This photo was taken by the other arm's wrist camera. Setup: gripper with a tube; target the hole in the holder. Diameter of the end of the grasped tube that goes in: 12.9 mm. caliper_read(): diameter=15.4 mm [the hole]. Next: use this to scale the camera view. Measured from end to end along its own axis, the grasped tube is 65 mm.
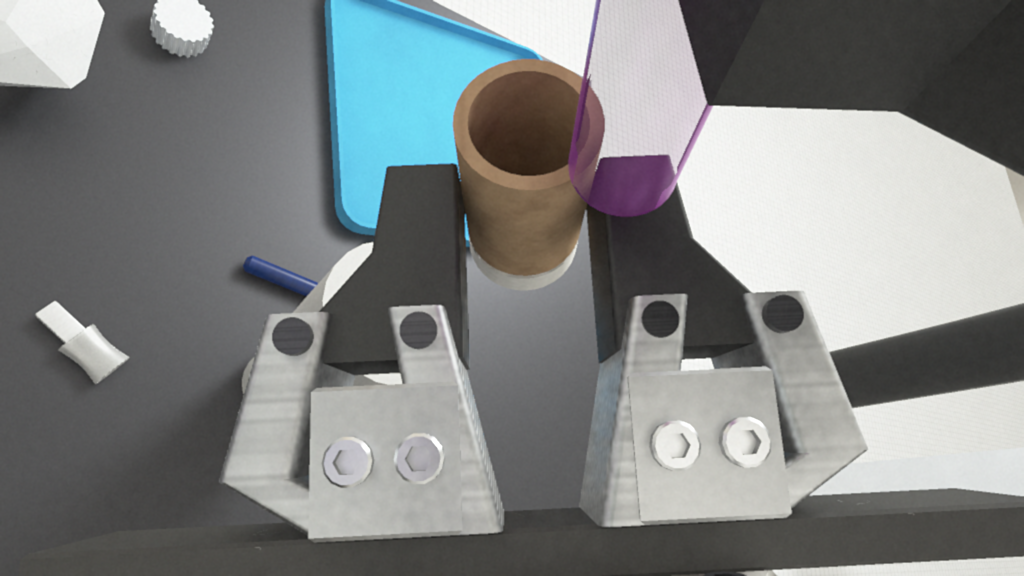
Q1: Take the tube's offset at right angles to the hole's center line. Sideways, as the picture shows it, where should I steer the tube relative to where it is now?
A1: Further left

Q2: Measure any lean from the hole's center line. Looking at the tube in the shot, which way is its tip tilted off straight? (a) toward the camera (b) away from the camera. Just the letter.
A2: a

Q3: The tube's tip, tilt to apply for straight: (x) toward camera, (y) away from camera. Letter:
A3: y

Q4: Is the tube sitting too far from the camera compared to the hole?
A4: No

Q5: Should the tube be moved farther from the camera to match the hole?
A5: Yes

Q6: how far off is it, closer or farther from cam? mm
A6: closer, 5.7 mm
